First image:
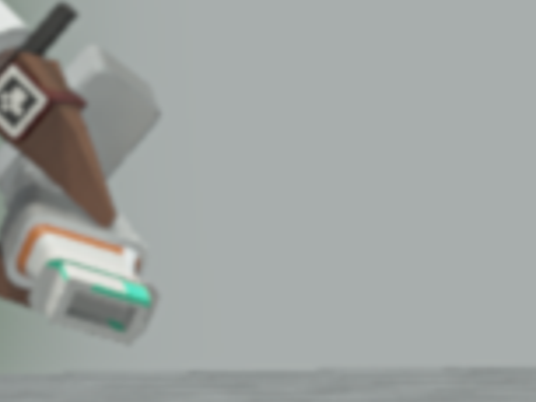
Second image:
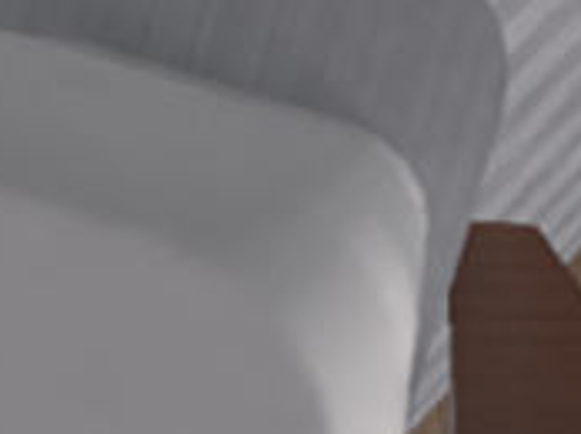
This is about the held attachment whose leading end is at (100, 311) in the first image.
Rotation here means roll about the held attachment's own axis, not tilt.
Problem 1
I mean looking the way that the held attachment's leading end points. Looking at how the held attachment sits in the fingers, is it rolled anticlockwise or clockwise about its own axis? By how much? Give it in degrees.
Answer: 17.8° clockwise
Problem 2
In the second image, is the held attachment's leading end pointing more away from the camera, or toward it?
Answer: away
